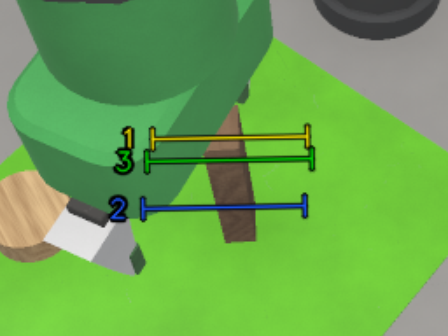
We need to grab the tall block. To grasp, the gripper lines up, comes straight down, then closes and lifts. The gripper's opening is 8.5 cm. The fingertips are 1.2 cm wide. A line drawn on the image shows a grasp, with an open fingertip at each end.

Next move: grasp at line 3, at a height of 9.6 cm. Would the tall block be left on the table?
No.
